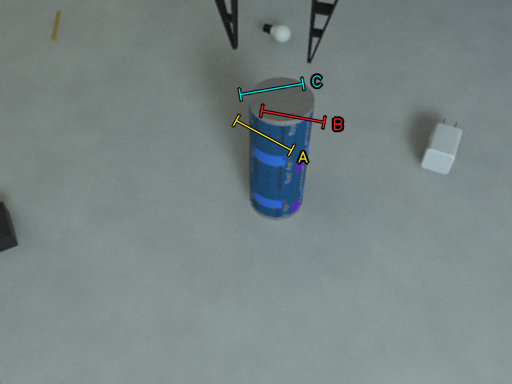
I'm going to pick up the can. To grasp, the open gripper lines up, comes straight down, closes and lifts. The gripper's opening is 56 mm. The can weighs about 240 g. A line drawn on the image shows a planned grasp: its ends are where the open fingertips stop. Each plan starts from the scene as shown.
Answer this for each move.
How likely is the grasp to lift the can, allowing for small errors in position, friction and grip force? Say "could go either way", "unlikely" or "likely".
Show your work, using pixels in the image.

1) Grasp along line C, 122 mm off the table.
Open fingertips: [240, 94] and [302, 83]
Way in: clear.
The fingers overlap it by 12 mm from their tips.
They meet a corner or a slope.
That's too steep for friction to hold.
Answer: unlikely

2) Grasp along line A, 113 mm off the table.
Open fingertips: [236, 120] and [291, 150]
Way in: clear.
The fingers overlap it by 21 mm from their tips.
They meet a corner or a slope.
That's too steep for friction to hold.
Answer: unlikely
